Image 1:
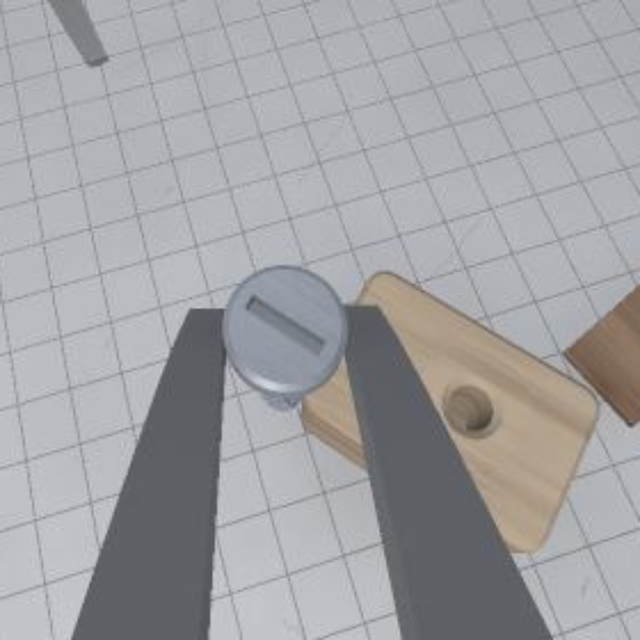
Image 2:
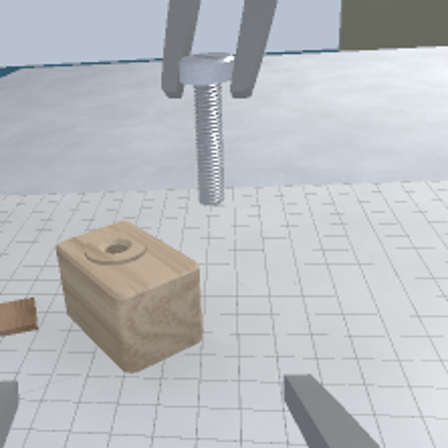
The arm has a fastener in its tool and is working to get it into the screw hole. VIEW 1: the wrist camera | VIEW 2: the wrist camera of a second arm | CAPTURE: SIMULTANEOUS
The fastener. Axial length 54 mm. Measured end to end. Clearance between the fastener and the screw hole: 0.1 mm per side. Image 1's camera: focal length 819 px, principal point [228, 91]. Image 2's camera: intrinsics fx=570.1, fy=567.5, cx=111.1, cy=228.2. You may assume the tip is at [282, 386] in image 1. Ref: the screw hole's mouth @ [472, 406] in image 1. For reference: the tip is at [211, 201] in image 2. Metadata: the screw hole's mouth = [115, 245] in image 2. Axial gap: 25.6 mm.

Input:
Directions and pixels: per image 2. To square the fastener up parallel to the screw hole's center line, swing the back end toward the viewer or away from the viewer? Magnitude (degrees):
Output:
0.0 degrees
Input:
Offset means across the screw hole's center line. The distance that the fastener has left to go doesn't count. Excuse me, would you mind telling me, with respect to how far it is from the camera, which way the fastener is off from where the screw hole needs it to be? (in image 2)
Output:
Too near the camera
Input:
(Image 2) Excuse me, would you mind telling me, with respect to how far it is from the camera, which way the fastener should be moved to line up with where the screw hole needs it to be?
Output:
Farther from the camera
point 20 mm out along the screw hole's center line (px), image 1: [492, 392]
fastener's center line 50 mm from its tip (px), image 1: [284, 331]
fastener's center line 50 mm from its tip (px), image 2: [206, 69]
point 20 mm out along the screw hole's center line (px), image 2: [110, 204]
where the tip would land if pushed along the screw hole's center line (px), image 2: [213, 259]
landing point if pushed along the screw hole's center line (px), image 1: [281, 405]
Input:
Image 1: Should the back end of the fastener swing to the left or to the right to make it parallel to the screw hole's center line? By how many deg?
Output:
0.0 degrees
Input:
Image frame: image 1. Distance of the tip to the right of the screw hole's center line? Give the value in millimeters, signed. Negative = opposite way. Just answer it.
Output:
-44.4
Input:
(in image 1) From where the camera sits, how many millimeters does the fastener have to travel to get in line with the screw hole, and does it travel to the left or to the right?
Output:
44.4 mm, to the right
